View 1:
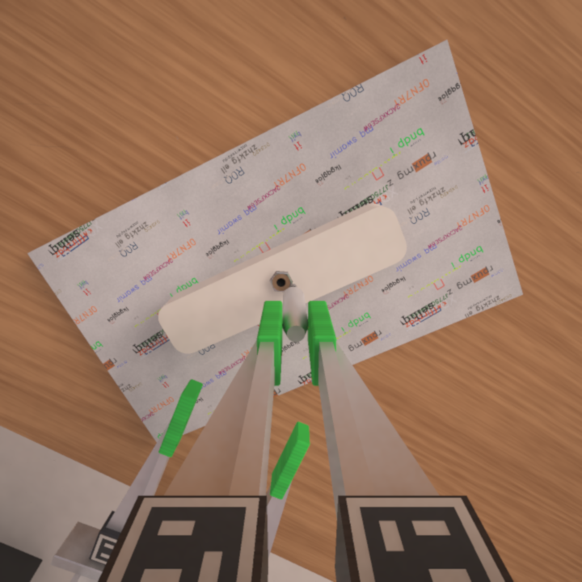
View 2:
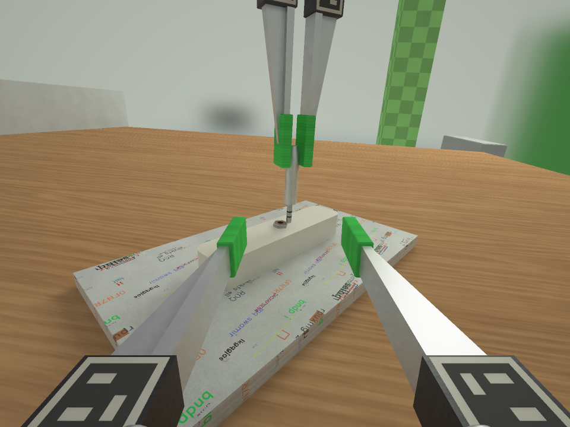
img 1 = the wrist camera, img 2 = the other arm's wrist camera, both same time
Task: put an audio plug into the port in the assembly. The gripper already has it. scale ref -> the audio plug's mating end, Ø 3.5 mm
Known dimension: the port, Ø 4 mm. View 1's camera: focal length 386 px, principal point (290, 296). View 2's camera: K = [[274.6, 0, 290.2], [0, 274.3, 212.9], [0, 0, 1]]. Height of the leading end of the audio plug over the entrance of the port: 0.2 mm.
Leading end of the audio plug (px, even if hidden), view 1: (292, 287)
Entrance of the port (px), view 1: (281, 282)
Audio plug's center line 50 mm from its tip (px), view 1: (295, 332)
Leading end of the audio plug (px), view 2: (288, 222)
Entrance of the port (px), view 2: (280, 222)
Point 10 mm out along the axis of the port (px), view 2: (281, 208)
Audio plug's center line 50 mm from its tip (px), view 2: (293, 146)
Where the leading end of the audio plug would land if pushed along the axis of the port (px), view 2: (288, 222)
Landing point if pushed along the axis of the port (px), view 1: (292, 287)
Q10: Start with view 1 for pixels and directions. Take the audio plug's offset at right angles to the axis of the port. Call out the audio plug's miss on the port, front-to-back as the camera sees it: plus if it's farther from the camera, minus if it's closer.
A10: +2 mm
